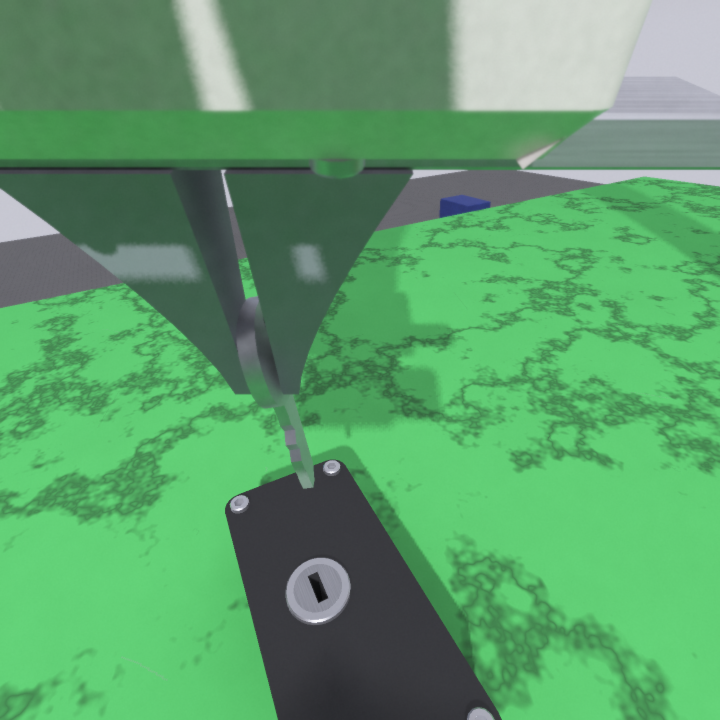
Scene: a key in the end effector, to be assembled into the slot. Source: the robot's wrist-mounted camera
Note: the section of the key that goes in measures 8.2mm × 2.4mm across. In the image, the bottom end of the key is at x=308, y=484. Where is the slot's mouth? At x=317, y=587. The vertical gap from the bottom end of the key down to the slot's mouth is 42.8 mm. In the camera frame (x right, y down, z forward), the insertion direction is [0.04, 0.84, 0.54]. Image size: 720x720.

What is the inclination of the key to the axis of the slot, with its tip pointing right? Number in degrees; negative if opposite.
6
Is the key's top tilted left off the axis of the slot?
Yes
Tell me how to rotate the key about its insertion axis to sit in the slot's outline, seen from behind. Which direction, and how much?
Counterclockwise, 26 degrees
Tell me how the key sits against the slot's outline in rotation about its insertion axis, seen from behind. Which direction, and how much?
Clockwise, 26 degrees
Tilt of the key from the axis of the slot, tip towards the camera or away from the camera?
Towards
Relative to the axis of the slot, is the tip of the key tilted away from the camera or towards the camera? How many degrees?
Towards, 8°
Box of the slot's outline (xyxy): [307, 571, 328, 603]
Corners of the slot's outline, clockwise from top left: x=307, y=576, x=317, y=571, x=328, y=598, x=318, y=603
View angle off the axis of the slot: 30°
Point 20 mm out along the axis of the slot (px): x=310, y=546
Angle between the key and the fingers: 21°
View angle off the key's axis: 50°
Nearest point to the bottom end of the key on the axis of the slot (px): x=299, y=489
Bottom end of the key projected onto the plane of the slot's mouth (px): x=324, y=582
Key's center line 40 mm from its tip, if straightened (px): x=285, y=340
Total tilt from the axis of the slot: 10°
